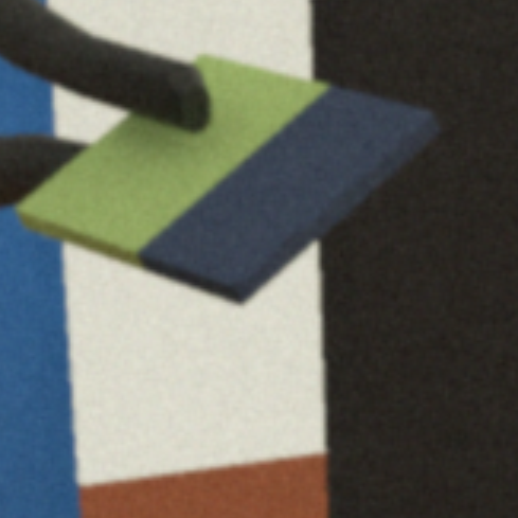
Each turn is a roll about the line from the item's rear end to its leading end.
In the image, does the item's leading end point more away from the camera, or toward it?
Toward
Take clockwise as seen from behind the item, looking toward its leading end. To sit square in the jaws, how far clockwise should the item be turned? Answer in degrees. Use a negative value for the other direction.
-27.4
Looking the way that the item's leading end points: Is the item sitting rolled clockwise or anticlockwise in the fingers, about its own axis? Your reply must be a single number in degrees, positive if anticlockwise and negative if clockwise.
-27.4
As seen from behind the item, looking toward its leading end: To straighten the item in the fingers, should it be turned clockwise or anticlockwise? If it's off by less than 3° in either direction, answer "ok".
Anticlockwise
